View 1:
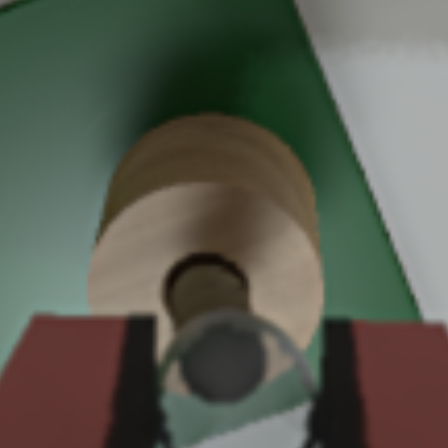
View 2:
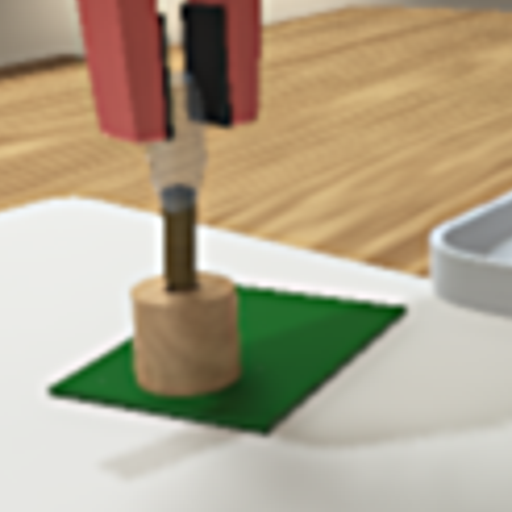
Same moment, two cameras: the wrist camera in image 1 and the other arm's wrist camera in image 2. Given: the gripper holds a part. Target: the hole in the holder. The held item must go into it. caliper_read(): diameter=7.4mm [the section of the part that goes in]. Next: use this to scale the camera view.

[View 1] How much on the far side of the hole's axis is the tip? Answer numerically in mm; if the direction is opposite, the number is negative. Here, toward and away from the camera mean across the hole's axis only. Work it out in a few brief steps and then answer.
View 1: tip at (207, 302), hole at (205, 293)
View 2: tip at (180, 280), hole at (182, 287)
Let g be the gap along the axis, d the offset away from view 1's camera, and s the offset to the right in view 1
s ≈ 0.3 mm
In view 1 it looks 0.8 mm out along the axis: 0.42 g + 0.91 d = 0.8
In view 2 it looks 1.5 mm out along the axis: 0.95 g + 0.28 d - 0.16 s = 1.5
Solving: g = 1.6 mm, d = 0.1 mm
Final answer: 0.1
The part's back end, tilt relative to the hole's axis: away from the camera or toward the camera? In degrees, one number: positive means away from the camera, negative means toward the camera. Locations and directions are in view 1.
-12
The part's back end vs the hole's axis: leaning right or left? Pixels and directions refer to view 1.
right
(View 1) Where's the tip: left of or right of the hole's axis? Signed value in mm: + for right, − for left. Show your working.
Tip at (207, 302), hole at (205, 293)
Gap along the axis ≈ 1.6 mm
Pushed straight in, it lands at (208, 295)
Its miss has a component of 2.7 px right
Scale that way ≈ 10.48 px/mm
Offset = 2.7 / 10.48 = 0.3 mm
Final answer: 0.3
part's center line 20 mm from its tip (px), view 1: (222, 358)
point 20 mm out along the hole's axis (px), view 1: (198, 392)
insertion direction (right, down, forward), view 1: [-0.03, -0.42, 0.91]
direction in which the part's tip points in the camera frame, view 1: [-0.12, -0.23, 0.96]
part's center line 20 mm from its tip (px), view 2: (178, 196)
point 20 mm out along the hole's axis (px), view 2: (176, 197)
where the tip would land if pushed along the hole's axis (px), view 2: (181, 287)
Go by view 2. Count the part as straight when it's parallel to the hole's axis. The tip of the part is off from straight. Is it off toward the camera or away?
away
